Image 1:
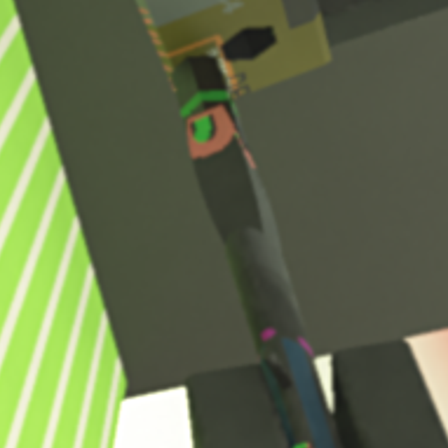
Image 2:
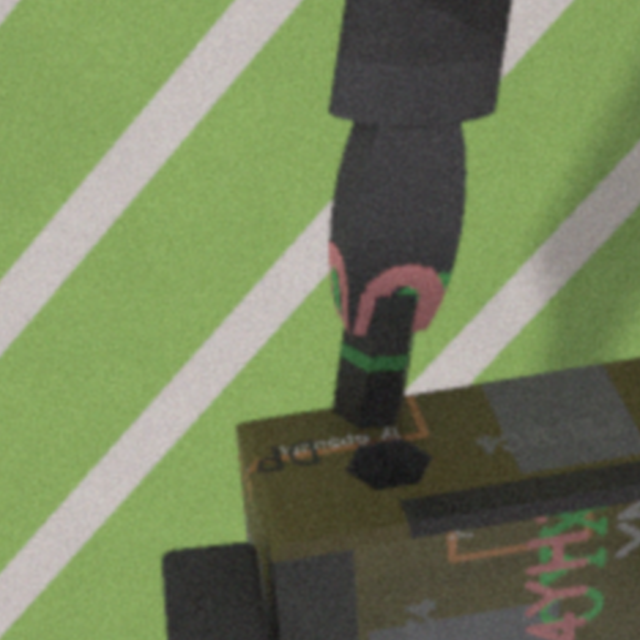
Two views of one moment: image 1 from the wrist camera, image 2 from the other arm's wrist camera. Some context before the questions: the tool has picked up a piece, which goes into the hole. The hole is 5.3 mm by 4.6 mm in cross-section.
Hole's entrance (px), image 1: (248, 44)
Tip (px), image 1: (196, 71)
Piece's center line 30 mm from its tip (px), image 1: (284, 350)
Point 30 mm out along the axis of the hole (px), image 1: (362, 345)
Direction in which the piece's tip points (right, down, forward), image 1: [-0.19, -0.80, 0.57]
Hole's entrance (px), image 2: (389, 463)
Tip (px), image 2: (367, 410)
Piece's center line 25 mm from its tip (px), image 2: (421, 50)
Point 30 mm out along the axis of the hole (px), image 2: (369, 26)
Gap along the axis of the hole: 0.6 mm
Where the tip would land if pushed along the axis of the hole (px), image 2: (367, 417)
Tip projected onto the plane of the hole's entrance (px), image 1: (194, 66)

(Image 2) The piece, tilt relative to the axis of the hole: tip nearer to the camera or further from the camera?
Nearer

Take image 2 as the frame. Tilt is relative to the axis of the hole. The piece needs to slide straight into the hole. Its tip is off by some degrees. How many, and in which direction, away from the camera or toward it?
3 degrees, toward the camera.

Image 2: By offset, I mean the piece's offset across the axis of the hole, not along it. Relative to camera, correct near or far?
Near

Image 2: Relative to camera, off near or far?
Far

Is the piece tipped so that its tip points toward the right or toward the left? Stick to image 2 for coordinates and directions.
Its tip points toward the left.

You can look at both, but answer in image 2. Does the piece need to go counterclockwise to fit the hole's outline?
No

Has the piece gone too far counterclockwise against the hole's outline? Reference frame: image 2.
Yes

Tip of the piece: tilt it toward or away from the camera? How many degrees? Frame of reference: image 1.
Toward, 10°
